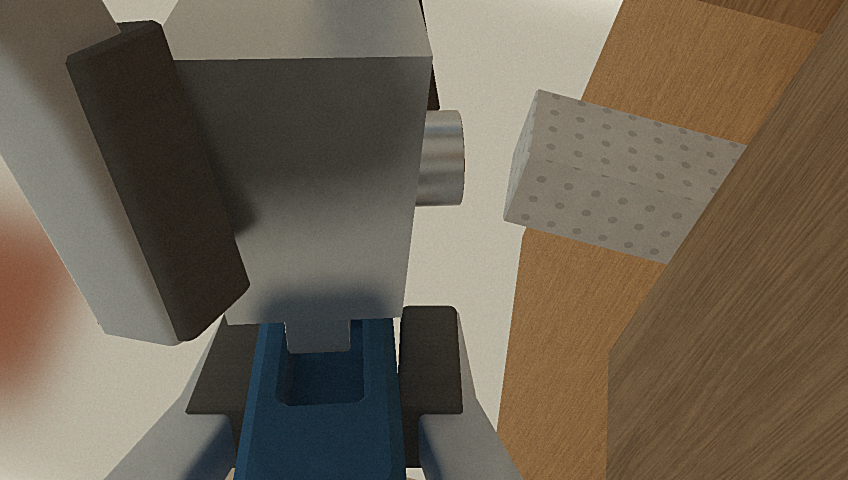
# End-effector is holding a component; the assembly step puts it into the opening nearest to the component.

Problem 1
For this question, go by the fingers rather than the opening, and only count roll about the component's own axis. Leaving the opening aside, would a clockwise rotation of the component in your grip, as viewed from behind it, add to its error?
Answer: No

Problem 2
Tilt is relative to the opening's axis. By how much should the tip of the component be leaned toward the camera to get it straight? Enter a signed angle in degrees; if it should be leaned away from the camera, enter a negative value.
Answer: 4°
